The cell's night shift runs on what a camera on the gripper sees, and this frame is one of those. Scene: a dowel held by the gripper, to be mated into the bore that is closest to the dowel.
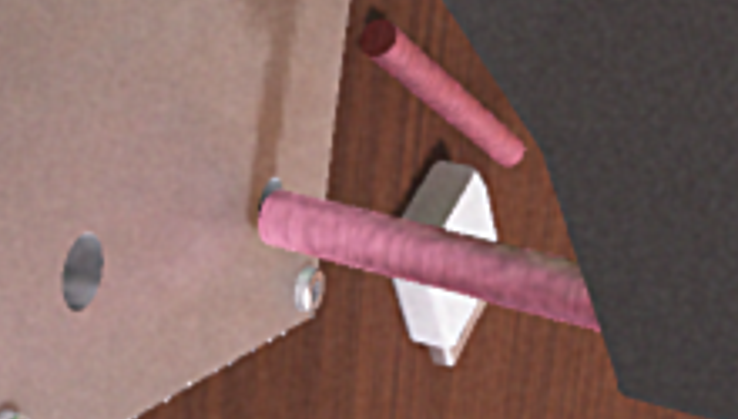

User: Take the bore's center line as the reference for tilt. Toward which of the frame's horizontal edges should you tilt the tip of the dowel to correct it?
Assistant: Toward the bottom edge

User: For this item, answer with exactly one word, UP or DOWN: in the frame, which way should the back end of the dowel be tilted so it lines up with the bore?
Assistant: UP

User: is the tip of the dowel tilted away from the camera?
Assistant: yes

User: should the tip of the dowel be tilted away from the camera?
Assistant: no

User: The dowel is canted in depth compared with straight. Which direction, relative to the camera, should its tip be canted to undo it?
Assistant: Toward the camera

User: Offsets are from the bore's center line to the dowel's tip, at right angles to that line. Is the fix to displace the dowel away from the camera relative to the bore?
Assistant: Yes

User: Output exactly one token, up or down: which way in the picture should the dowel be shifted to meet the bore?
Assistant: up

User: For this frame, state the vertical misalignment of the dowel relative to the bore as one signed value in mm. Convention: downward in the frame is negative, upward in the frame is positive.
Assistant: -1.1 mm
